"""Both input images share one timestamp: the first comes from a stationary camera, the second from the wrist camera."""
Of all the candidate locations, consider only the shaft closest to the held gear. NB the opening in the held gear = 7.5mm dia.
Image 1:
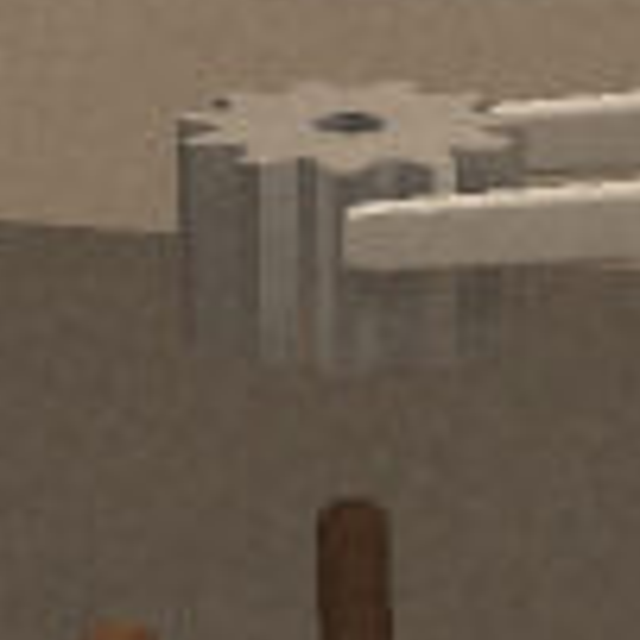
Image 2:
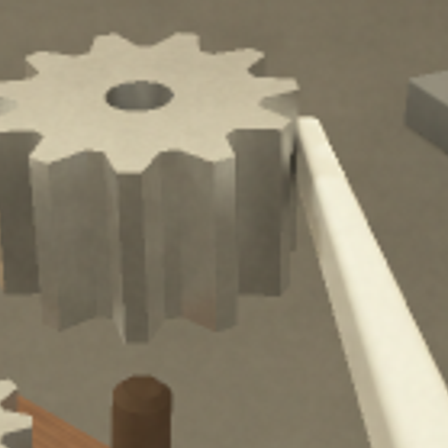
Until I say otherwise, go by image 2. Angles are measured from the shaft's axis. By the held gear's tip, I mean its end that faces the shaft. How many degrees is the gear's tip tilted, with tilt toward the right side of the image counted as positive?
3°
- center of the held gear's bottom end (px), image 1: (350, 322)
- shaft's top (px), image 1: (352, 504)
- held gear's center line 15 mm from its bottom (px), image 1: (350, 175)
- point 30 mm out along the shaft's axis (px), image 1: (347, 207)
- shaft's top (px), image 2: (142, 386)
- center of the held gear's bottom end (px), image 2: (145, 255)
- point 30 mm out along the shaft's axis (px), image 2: (148, 166)
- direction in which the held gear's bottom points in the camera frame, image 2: [0.06, 0.89, 0.46]
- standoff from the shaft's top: 18.5 mm
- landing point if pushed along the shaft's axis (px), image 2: (141, 387)
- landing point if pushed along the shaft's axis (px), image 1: (353, 504)
